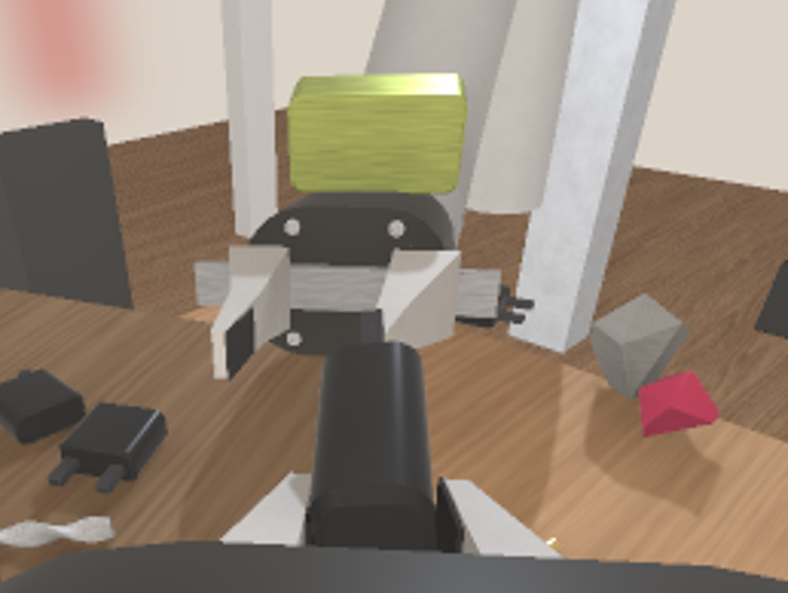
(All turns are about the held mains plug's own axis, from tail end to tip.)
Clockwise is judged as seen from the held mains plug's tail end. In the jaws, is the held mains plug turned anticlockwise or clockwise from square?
anticlockwise
